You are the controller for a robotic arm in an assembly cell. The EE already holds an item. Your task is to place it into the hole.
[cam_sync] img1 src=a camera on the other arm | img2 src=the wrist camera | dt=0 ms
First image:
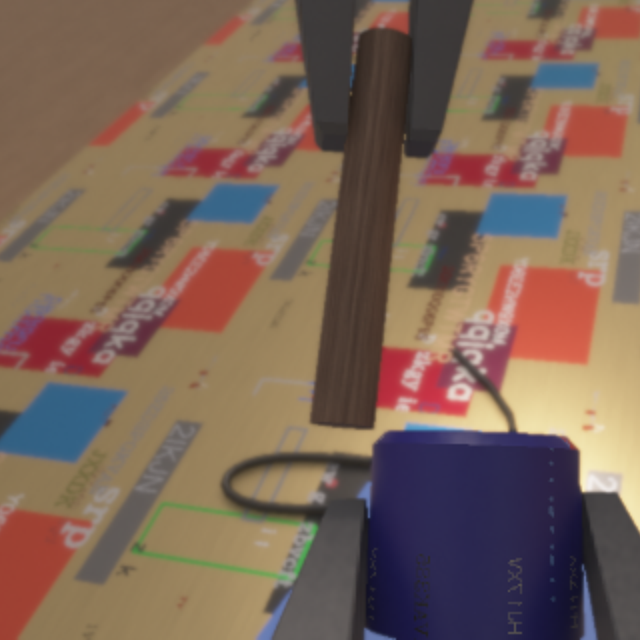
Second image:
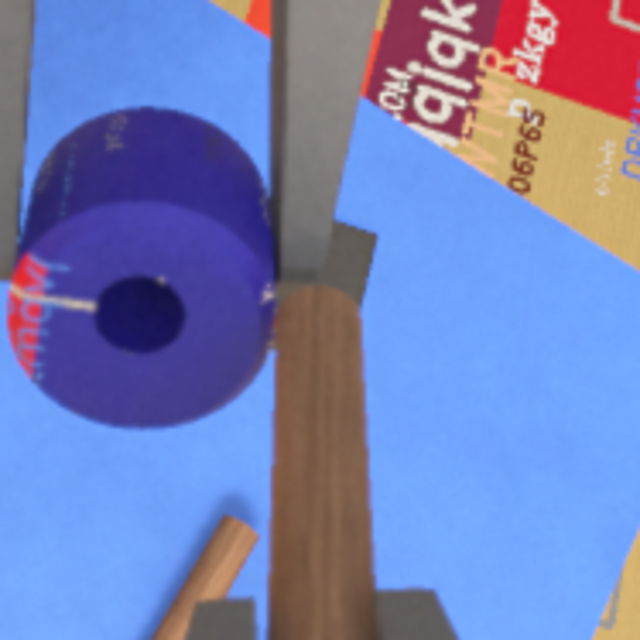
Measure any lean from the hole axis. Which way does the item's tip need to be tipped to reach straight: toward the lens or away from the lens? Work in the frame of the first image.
Away from the lens, by 2°.

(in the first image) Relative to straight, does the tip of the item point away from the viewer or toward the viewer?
toward

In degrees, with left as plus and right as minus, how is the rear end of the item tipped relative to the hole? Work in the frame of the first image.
-3°

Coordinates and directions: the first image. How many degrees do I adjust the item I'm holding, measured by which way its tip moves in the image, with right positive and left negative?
3°

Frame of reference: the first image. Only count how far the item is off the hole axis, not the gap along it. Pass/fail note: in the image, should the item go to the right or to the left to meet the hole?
To the right
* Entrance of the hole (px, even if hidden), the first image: x=478, y=433
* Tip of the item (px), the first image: x=342, y=425
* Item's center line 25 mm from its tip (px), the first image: x=358, y=281
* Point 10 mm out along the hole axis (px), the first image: x=479, y=373
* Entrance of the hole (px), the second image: x=139, y=315
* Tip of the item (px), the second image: x=318, y=321
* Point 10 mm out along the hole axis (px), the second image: x=136, y=360
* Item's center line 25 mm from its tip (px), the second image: x=320, y=449
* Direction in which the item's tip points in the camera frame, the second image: [0.05, -0.45, 0.89]
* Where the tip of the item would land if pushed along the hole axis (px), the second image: x=318, y=319
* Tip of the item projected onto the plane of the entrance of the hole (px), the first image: x=341, y=429

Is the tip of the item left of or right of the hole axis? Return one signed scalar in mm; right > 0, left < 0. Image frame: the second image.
23
